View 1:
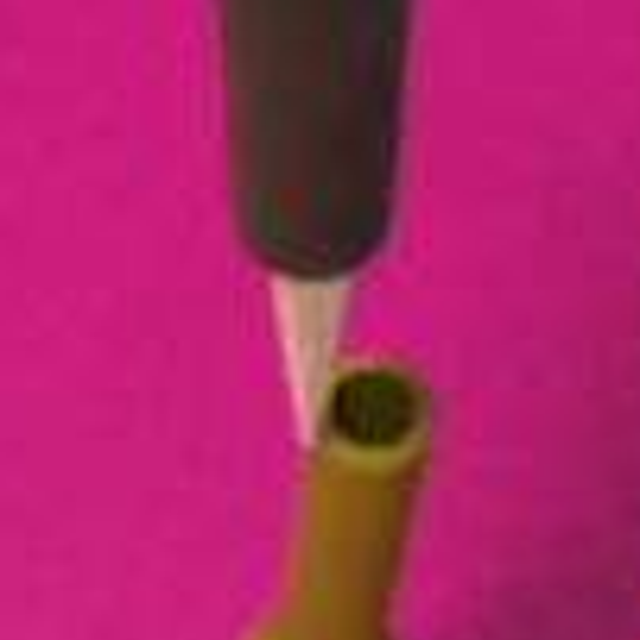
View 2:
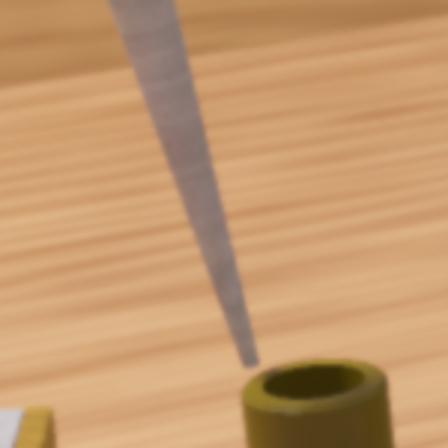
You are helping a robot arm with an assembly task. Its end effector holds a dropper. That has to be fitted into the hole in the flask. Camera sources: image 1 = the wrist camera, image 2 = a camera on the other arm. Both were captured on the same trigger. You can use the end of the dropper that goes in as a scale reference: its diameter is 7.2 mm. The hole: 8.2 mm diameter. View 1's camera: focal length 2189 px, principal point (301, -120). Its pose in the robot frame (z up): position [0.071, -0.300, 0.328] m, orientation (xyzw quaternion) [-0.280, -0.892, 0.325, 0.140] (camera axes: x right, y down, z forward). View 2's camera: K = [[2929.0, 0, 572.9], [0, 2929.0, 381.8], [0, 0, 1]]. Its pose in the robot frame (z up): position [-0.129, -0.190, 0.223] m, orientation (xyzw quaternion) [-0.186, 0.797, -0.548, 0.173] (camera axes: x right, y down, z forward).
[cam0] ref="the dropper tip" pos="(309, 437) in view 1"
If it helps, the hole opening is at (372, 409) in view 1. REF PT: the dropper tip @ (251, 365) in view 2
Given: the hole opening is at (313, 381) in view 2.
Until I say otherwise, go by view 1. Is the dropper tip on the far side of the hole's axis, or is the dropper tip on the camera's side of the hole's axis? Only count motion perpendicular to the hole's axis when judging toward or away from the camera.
Camera's side

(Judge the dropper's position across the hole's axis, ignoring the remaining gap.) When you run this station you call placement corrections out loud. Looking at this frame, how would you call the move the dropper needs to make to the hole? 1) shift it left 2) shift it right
2

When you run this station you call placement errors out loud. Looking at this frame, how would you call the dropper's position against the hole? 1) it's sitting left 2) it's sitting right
1

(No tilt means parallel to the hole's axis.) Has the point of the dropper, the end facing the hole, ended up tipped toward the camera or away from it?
Away from it

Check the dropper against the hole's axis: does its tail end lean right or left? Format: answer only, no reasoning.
Left

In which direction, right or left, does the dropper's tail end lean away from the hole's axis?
Left
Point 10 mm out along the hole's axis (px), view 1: (382, 355)
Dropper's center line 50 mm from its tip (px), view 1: (311, 214)
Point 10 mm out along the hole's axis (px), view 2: (300, 260)
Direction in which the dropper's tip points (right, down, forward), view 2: [0.24, 0.91, 0.33]
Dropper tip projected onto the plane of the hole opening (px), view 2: (251, 369)
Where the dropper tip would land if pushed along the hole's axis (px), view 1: (308, 438)

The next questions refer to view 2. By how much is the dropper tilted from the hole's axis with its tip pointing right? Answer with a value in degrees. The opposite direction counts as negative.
10

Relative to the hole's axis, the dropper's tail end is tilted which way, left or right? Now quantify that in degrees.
Left, 10°
